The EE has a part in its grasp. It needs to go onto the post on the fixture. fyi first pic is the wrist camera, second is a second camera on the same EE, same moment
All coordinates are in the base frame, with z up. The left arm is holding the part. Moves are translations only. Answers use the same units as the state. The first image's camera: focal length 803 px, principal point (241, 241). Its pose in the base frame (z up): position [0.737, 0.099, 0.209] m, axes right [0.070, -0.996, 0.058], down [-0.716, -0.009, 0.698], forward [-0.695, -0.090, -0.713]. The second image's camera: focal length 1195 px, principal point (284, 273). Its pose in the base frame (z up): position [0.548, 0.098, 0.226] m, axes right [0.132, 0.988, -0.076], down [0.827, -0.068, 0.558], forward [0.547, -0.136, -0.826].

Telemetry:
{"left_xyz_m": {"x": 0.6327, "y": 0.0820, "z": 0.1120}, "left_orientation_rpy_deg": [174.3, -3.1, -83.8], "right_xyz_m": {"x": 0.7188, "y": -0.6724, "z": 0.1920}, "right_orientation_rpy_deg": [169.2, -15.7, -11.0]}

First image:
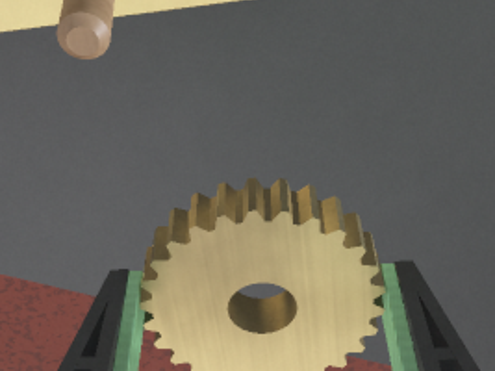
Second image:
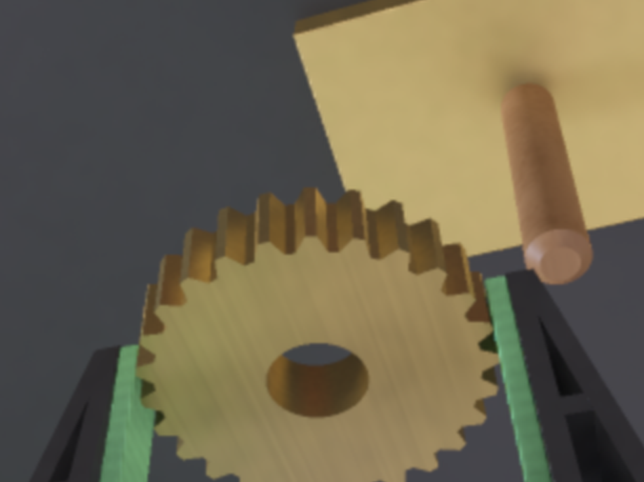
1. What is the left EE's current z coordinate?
0.1120 m
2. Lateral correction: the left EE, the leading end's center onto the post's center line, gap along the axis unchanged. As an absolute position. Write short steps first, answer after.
Now at {"x": 0.6327, "y": 0.0820, "z": 0.1120}
Move by {"x": 0.0211, "y": 0.0335, "z": 0.0000}
x: 0.6327 + 0.0211 = 0.6538
y: 0.0820 + 0.0335 = 0.1155
z: 0.1120 + 0.0000 = 0.1120
=> {"x": 0.6538, "y": 0.1155, "z": 0.1120}
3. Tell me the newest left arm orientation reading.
[174.3, -3.1, -83.8]
